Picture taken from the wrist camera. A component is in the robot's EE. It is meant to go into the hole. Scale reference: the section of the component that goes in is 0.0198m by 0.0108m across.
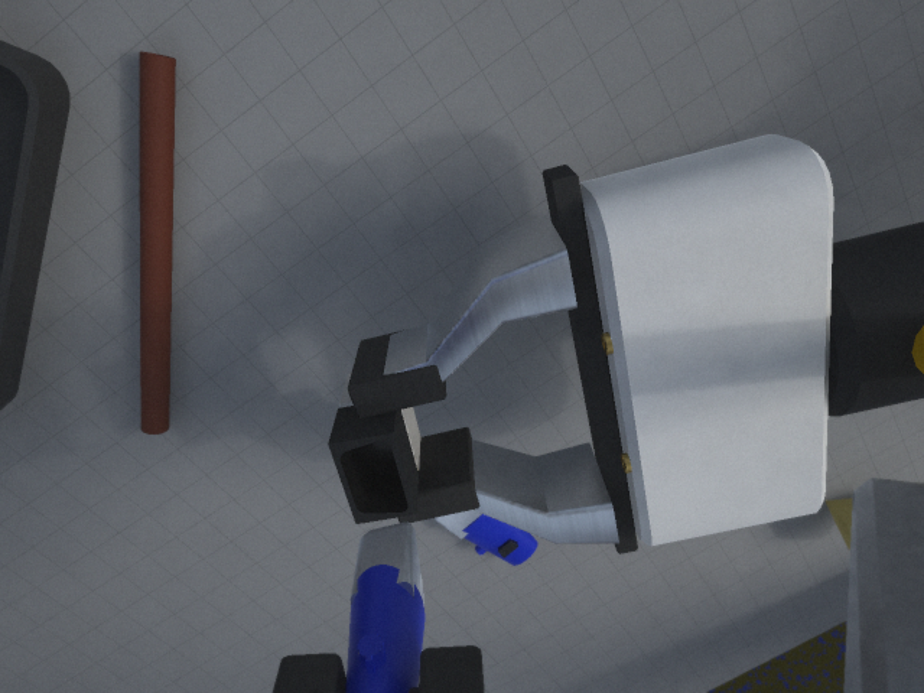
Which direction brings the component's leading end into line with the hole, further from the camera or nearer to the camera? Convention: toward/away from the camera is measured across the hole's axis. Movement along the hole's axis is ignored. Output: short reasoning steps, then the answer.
Leading end at (393, 556), hole at (373, 480)
Gap along the axis ≈ 21.5 mm
Pushed straight in, it lands at (399, 486)
Its miss has a component of 3.5 px further from the camera
Scale that way ≈ 3.43 px/mm
Offset = 3.5 / 3.43 = 1.0 mm
Answer: Nearer

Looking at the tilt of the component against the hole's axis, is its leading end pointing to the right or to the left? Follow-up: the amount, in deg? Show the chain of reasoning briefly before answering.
Leading end at (393, 556)
20 mm back along its center line: (385, 642)
If it were straight, that would be at (385, 645)
The difference has a component of 0.4 px to the right
At about 5.87 px/mm, that's 0.4 / 5.87 = 0.1 mm
Its rear end leans asin(0.1 / 20) = 0° that way
Answer: 0 degrees

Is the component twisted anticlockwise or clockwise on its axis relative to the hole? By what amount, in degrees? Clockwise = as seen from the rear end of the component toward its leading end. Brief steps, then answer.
Across its leading end, its midline runs from (370, 558) to (416, 554)
Matched to the hole, that would run from (370, 560) to (415, 552)
So it's rolled about 6° clockwise
Answer: Clockwise, 6 degrees

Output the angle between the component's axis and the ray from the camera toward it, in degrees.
43 degrees
